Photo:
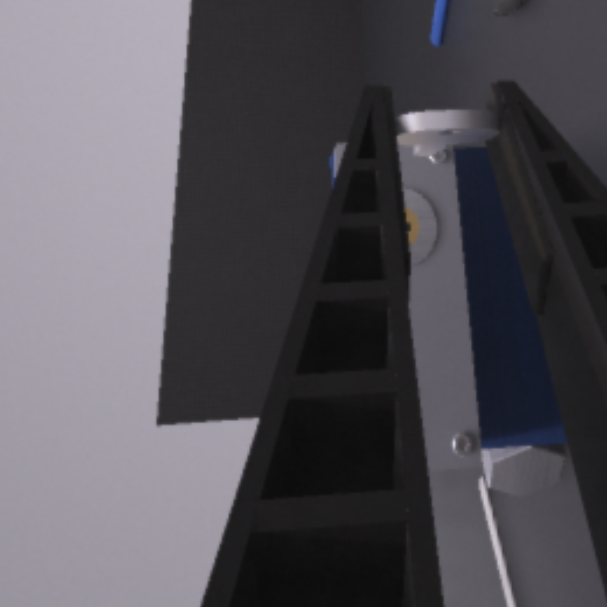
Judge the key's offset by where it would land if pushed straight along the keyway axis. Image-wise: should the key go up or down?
Down
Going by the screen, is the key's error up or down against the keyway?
The error is up on the screen.
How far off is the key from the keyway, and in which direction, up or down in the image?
10 mm up
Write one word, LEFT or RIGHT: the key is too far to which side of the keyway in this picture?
LEFT
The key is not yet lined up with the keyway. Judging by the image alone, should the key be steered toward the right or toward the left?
Toward the right
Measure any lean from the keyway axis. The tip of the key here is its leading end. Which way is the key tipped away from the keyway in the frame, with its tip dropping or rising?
rising
